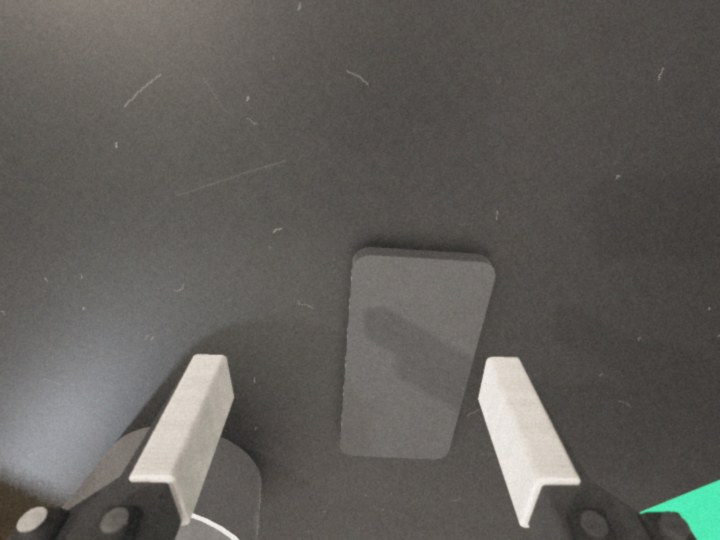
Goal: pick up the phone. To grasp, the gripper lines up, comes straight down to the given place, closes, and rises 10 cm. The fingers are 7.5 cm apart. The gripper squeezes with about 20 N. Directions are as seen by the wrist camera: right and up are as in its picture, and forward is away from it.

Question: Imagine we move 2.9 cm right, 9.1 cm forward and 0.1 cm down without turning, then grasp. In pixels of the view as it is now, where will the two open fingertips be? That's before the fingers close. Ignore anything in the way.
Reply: (341, 333) and (484, 334)

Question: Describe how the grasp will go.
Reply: It's held firmly, and lifts cleanly.

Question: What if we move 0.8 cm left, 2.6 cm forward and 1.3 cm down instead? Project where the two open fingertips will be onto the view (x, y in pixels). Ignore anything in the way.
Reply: (229, 393) and (437, 394)

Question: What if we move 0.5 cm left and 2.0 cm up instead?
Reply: (215, 309) and (466, 311)

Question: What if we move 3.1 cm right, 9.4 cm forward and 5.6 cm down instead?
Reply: (346, 436) and (488, 437)

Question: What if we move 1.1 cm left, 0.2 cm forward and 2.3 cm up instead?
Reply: (198, 301) and (444, 303)

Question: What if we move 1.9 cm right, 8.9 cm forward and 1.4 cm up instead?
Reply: (322, 305) and (467, 306)

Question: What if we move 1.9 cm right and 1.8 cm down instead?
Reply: (293, 438) and (544, 440)

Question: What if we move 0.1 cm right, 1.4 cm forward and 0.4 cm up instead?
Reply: (246, 355) and (472, 357)

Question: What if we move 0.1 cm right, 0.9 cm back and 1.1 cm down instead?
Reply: (222, 426) and (493, 428)
